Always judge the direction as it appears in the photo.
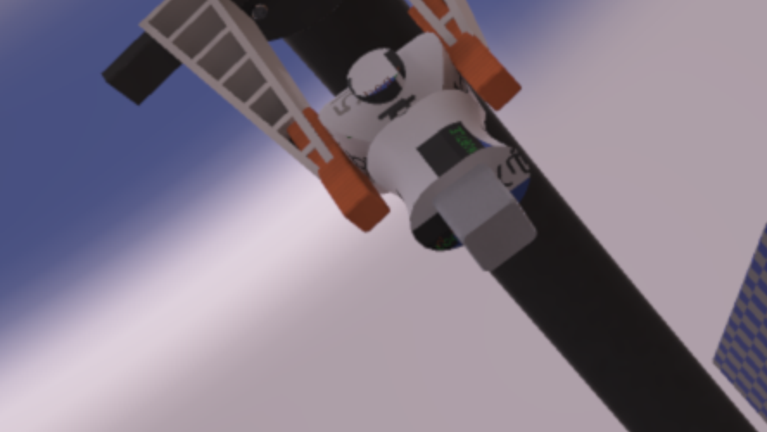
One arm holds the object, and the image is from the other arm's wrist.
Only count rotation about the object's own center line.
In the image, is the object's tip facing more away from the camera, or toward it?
toward
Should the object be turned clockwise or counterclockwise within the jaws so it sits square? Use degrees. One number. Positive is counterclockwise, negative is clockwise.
+9
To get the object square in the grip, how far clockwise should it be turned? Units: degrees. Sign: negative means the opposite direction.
-9
